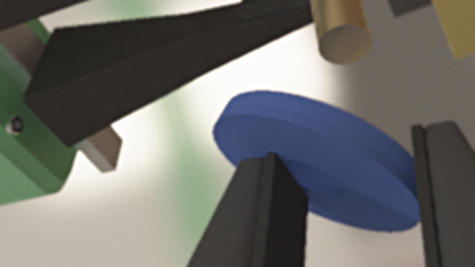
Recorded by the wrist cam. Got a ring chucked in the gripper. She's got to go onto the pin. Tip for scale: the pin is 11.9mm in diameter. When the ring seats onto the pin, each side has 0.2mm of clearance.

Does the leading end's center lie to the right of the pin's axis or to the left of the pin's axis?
left
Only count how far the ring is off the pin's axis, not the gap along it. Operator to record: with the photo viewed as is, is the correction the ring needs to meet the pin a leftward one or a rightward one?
Rightward
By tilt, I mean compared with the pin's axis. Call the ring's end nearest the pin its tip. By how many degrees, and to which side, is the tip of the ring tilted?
30° to the right
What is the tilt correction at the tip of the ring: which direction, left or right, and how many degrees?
Left, 30°
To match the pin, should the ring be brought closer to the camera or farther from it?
Closer
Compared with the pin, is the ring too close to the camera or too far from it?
Too far
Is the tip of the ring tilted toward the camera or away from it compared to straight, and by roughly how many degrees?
Toward the camera, 9°
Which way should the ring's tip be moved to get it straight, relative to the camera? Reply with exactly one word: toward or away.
away
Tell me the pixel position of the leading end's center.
(323, 153)
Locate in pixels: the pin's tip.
(345, 45)
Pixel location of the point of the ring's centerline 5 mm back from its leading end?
(313, 177)
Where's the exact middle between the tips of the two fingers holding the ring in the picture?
(355, 162)
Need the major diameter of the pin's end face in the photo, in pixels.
55
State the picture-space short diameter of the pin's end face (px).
39
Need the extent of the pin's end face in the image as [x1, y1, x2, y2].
[317, 24, 372, 64]
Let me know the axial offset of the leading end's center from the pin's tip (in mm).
23.3
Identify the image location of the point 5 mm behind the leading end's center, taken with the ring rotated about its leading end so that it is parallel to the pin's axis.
(327, 176)
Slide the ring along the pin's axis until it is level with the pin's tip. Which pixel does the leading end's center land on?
(311, 63)
